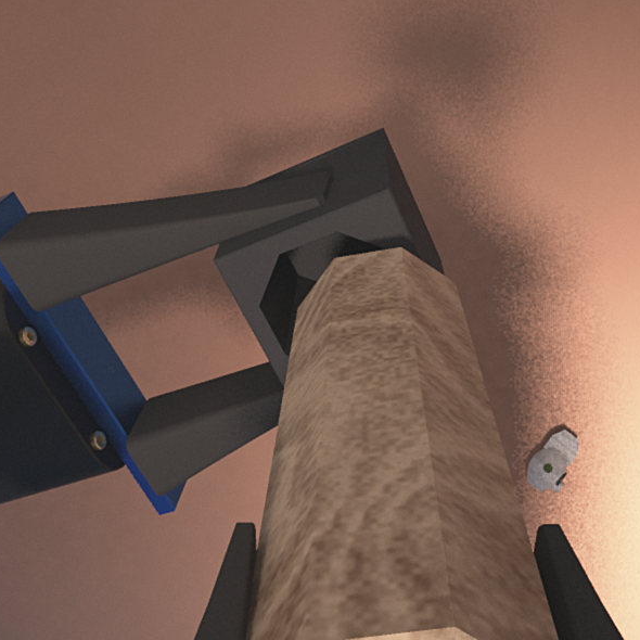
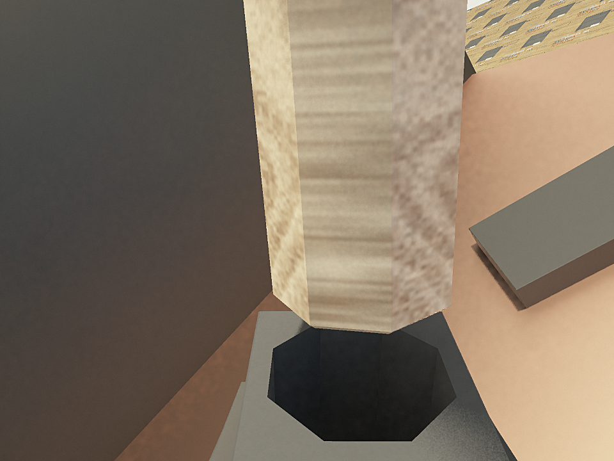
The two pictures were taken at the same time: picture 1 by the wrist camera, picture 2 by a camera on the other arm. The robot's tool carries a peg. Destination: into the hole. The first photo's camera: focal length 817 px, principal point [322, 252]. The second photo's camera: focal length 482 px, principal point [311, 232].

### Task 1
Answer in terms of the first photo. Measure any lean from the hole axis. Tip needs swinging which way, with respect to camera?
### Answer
Toward the camera.

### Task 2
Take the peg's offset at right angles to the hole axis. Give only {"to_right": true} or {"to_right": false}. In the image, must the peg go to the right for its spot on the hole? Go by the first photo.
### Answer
{"to_right": false}

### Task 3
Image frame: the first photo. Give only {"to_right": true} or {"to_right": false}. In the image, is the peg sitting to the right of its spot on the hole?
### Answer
{"to_right": true}

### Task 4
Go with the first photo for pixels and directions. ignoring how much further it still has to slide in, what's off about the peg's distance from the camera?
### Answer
it's too close

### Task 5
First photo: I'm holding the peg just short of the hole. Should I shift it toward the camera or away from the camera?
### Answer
I should shift it away from the camera.
